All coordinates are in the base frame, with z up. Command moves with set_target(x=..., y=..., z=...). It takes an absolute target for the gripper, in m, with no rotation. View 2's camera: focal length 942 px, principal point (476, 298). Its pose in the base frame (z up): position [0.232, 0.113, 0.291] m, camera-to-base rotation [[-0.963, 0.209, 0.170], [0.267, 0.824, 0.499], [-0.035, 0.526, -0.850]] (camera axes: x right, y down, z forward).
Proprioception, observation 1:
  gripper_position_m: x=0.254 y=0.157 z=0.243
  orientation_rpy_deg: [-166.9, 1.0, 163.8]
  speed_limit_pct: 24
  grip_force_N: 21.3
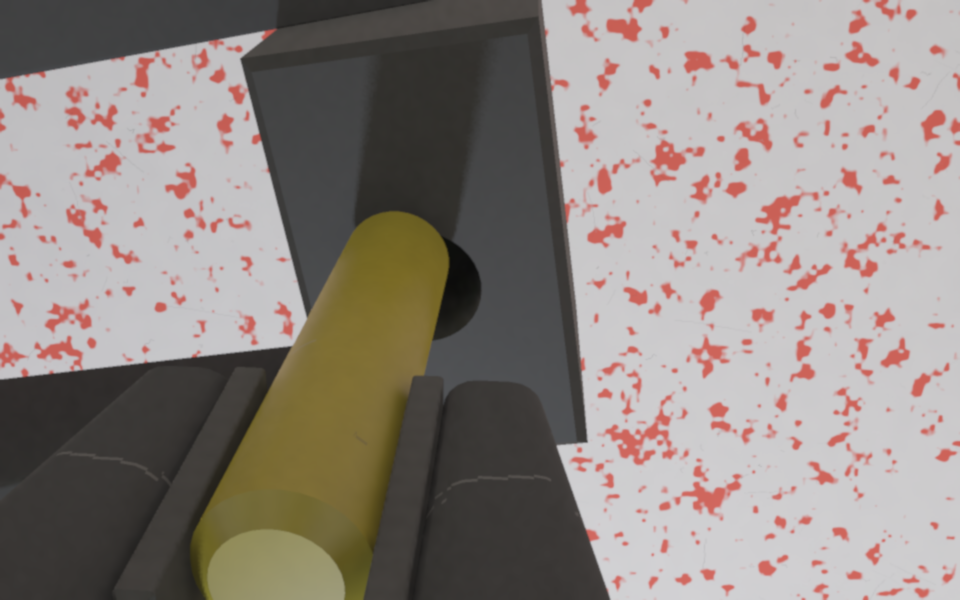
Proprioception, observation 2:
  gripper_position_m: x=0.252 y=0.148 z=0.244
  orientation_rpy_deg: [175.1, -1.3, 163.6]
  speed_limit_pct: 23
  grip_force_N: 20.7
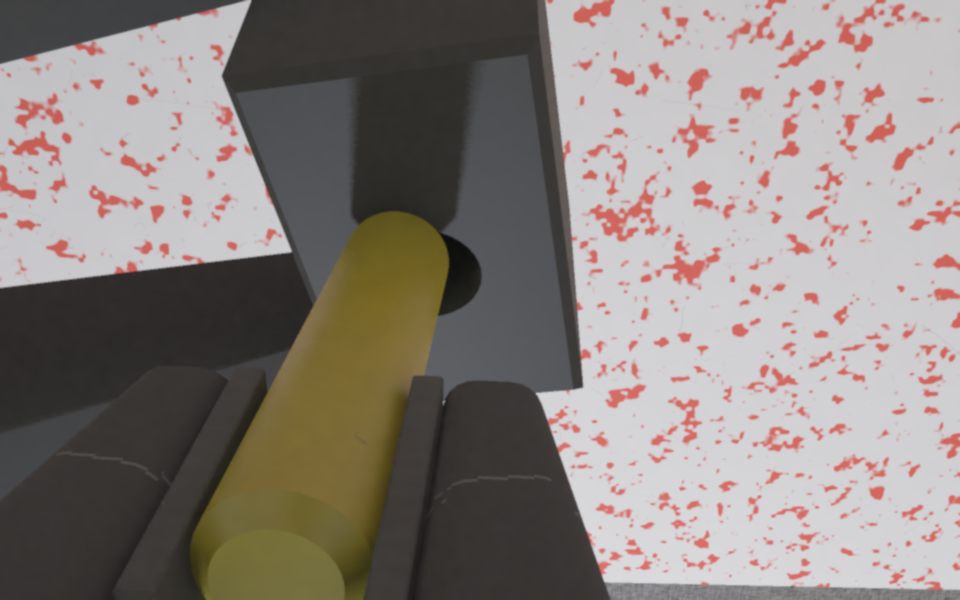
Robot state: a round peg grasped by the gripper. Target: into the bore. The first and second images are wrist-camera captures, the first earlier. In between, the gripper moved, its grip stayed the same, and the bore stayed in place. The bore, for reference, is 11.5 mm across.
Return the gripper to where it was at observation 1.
set_target(x=0.254, y=0.157, z=0.243)
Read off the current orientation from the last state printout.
[175.1, -1.3, 163.6]
